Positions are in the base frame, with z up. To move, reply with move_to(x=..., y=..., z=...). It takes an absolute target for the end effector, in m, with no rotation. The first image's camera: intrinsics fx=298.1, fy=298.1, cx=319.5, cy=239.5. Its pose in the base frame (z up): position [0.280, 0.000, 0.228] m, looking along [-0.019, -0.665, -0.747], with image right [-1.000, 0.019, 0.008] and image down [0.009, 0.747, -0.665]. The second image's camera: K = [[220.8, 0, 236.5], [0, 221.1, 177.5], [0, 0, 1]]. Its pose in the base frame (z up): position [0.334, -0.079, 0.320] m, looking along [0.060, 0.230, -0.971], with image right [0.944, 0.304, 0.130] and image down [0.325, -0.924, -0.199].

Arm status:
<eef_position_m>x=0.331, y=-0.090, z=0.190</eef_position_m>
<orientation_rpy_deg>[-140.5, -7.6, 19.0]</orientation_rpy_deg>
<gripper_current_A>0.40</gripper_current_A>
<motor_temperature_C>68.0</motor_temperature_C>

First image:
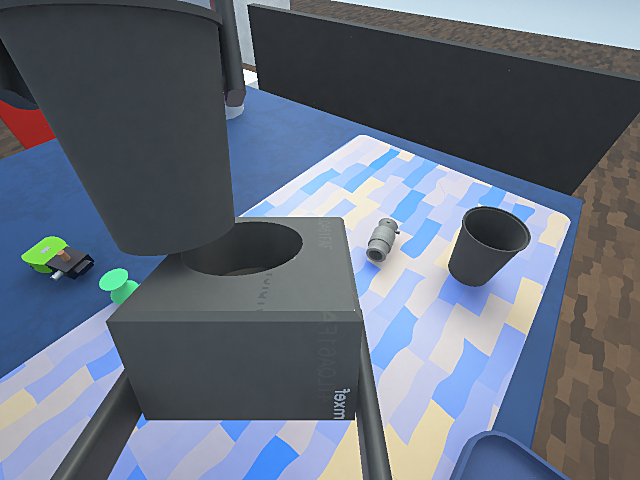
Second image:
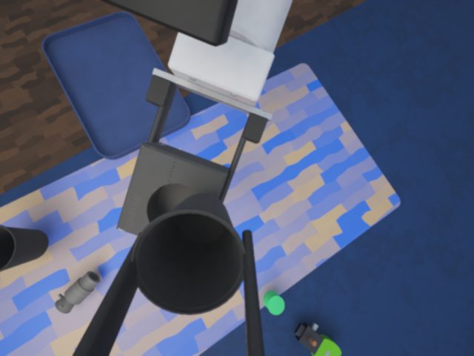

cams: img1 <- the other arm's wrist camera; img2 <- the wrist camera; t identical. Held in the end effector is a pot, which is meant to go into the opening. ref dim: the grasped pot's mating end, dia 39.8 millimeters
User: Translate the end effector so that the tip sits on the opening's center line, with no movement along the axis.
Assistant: move_to(x=0.309, y=-0.094, z=0.188)
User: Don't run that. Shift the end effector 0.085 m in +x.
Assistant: move_to(x=0.416, y=-0.090, z=0.190)
